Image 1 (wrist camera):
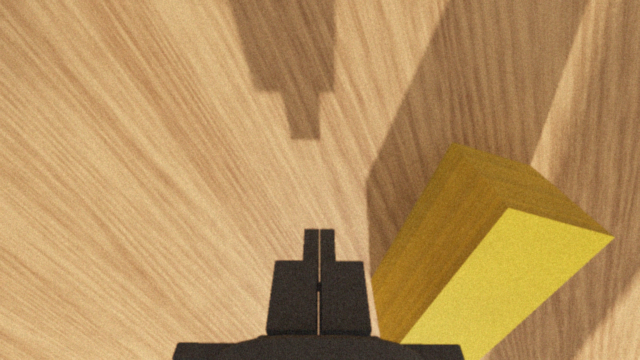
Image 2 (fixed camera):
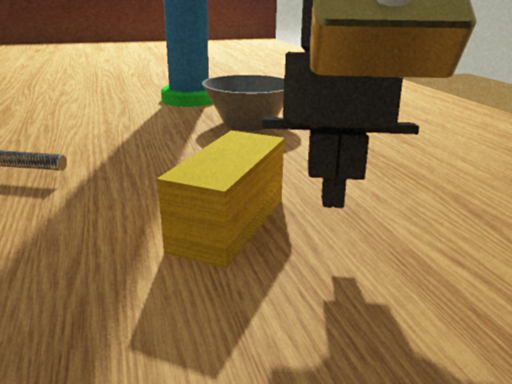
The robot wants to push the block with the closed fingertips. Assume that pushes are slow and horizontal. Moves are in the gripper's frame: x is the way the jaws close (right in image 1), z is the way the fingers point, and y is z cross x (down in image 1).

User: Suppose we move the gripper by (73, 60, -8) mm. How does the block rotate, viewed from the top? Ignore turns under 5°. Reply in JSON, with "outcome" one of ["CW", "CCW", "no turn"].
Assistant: {"outcome": "CCW"}

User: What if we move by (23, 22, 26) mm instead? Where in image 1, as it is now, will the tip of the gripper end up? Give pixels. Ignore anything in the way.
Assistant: (356, 230)
